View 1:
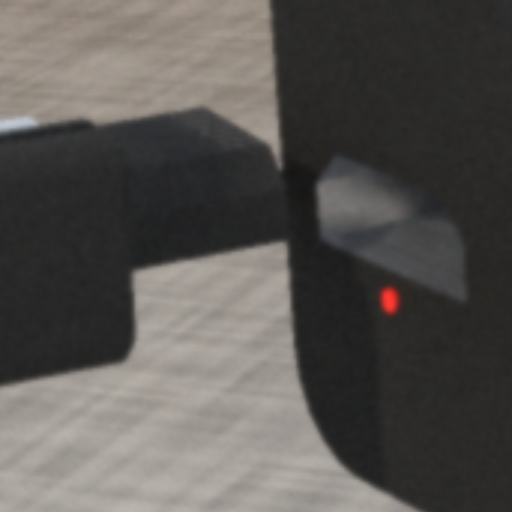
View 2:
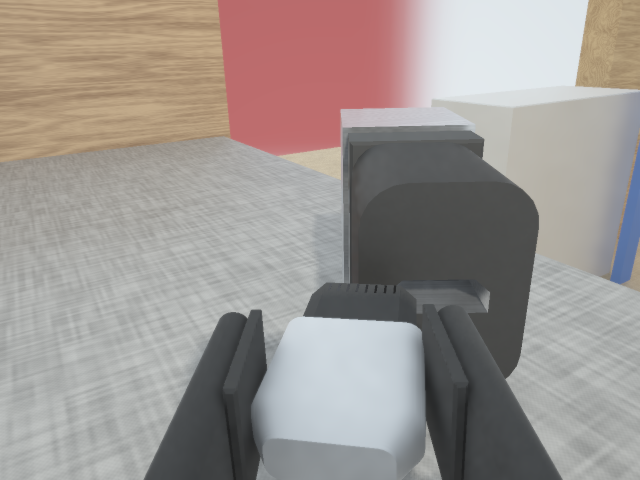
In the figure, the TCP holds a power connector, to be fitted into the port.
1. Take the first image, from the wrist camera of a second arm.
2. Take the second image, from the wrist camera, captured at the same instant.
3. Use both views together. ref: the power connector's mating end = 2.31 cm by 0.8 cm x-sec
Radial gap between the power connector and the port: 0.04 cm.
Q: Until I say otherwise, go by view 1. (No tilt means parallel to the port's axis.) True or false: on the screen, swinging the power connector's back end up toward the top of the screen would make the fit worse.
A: True
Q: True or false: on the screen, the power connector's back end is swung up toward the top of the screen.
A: True
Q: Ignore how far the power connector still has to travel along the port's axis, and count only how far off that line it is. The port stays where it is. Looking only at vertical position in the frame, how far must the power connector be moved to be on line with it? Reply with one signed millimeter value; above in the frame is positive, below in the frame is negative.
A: -7.8 mm
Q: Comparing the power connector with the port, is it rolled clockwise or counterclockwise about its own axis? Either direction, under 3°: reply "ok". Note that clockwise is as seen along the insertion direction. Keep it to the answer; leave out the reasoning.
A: ok
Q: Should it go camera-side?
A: Yes.
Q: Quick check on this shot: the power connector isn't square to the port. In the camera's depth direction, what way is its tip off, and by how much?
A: Toward the camera, 9°
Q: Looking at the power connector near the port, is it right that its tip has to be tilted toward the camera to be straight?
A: No
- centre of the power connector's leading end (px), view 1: (241, 167)
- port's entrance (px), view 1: (388, 222)
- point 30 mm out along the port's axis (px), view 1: (98, 296)
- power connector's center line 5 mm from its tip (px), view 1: (192, 176)
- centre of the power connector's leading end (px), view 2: (363, 299)
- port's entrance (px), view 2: (437, 296)
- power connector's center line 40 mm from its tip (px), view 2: (334, 434)
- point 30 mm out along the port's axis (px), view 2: (472, 380)
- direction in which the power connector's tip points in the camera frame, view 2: [0.18, -0.37, 0.91]
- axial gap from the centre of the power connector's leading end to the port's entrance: 0.0048 m
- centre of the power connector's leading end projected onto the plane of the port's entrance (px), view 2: (362, 289)
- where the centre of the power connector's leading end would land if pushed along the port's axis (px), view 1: (285, 157)
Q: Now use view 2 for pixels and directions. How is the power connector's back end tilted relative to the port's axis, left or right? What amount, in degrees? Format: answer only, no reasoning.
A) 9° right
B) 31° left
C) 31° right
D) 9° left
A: D
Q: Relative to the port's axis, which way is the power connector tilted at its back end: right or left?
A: left
